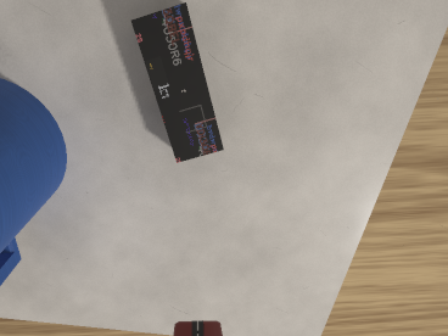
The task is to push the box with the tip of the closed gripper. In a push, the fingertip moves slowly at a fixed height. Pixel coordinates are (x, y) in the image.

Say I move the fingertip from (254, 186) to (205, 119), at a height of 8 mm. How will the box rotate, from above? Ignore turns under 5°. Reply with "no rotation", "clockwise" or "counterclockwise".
no rotation
